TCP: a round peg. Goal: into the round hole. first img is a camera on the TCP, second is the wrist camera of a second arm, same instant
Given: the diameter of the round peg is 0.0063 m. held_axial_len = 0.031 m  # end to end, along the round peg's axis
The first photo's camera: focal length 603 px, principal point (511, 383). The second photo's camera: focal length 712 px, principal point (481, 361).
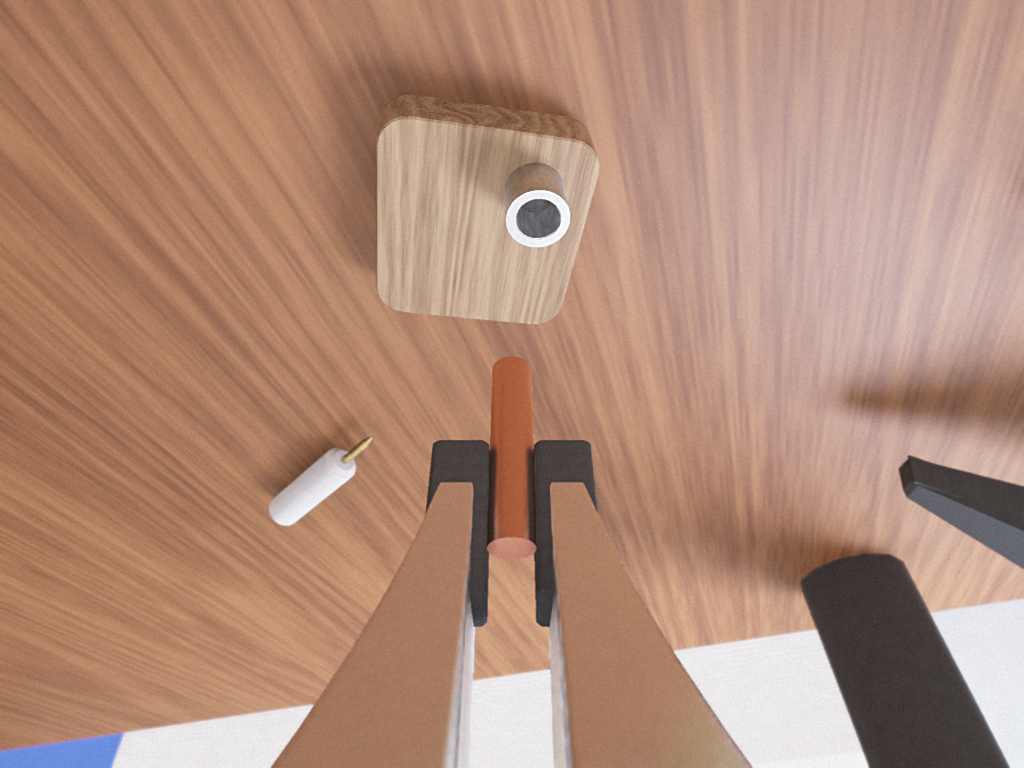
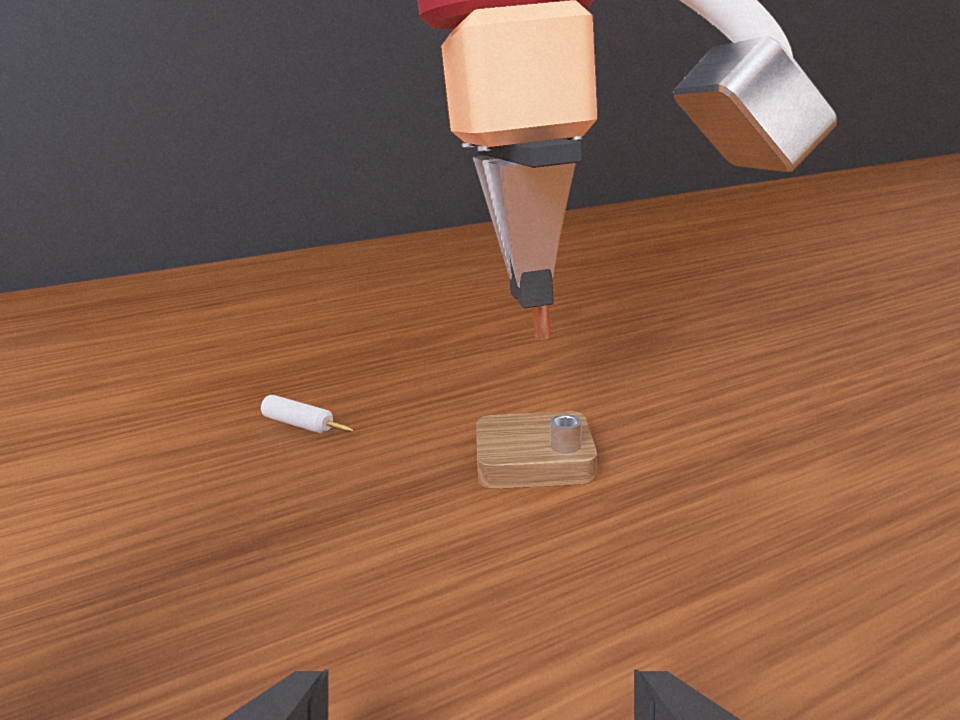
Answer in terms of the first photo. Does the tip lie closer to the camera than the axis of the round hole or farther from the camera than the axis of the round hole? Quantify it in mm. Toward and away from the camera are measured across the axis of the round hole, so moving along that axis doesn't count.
farther, 6 mm

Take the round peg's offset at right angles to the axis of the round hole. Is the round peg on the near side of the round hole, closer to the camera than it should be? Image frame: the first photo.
No

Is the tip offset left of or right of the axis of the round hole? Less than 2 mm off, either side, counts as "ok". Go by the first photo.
left

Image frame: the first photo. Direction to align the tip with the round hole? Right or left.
right

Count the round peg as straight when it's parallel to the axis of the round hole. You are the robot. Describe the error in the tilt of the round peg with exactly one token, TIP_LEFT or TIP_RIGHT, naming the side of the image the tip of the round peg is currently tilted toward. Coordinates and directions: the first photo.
TIP_RIGHT

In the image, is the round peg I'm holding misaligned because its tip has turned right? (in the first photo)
Yes

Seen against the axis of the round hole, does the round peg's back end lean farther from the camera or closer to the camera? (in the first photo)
farther

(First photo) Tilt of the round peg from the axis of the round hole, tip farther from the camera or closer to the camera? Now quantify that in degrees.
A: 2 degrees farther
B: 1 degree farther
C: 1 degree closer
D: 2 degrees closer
D
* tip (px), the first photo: (511, 369)
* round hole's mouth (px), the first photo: (538, 219)
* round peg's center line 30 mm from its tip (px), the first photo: (511, 543)
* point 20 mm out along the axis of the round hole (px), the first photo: (546, 283)
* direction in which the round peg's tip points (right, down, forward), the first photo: [0.00, -0.76, 0.65]
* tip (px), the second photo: (543, 337)
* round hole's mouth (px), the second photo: (565, 421)
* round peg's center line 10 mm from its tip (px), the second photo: (541, 312)
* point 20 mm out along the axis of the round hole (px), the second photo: (565, 374)
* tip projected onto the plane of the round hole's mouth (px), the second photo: (544, 416)
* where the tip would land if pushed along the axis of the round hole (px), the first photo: (504, 250)

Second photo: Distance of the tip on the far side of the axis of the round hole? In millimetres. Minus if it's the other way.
+4

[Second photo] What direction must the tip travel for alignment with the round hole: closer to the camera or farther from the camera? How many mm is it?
closer, 4 mm
